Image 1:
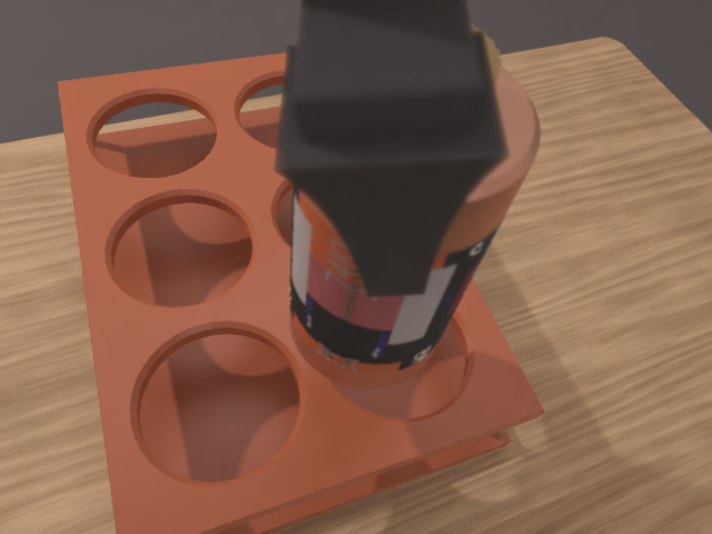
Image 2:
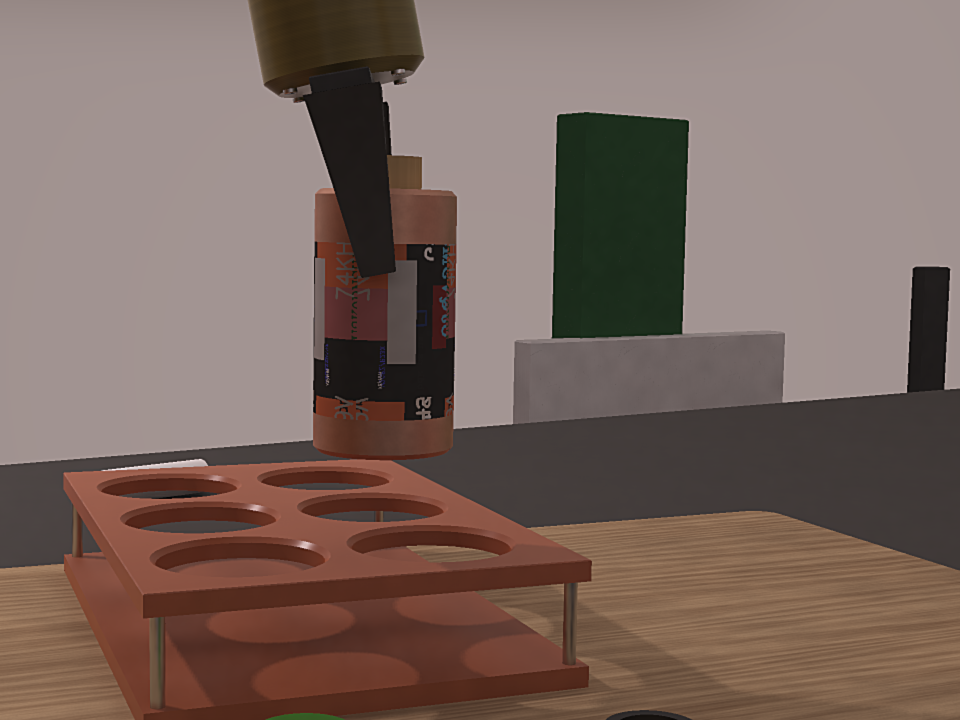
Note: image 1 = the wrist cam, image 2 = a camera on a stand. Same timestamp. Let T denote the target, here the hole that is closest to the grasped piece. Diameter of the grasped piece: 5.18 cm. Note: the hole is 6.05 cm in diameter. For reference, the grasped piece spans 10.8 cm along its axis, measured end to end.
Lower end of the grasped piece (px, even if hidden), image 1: [364, 320]
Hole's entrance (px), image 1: [397, 345]
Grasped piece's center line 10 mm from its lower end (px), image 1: [367, 305]
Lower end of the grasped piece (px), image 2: [383, 449]
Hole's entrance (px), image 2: [431, 542]
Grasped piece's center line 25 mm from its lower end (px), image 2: [383, 382]
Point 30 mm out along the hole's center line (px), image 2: [432, 464]
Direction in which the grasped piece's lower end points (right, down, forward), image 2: [-0.02, 1.00, 0.09]
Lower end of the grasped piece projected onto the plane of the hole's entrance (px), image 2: [381, 547]
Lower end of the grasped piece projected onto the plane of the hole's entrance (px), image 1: [352, 363]

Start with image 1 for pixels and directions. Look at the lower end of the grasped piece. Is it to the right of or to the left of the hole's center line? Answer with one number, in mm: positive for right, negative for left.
-15

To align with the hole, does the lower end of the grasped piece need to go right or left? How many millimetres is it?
Right, 15 mm

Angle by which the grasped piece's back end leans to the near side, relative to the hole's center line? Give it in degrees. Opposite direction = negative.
0

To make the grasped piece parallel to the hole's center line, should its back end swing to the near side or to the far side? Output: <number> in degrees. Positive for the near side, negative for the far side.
0

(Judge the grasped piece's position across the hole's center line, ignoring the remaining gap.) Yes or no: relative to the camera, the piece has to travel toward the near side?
No

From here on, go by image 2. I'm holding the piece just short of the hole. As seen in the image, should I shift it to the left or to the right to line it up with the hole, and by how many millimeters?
To the right, 19 mm

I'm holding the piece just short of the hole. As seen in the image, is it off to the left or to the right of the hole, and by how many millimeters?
To the left, 19 mm
